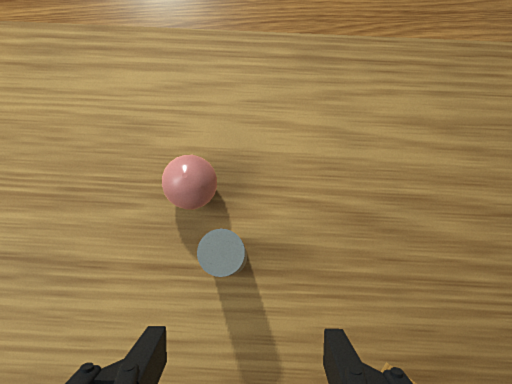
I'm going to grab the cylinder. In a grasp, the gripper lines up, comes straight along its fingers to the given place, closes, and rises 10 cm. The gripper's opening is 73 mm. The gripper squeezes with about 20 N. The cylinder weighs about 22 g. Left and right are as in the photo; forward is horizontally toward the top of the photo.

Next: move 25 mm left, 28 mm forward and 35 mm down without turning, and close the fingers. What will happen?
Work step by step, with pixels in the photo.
Open fingertips: (138, 281) and (266, 283)
Their height above the table: 30 mm
Way in: clear.
The fingers overlap it by 15 mm from their tips.
They only catch its edge, so the first finger pushes it aside.
Answer: A finger catches its edge, and pushes it aside.

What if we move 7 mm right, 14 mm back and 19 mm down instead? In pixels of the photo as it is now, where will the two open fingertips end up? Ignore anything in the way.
(187, 367) and (331, 369)

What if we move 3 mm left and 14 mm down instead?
(167, 339) and (313, 341)

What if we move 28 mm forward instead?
(169, 282) and (321, 284)
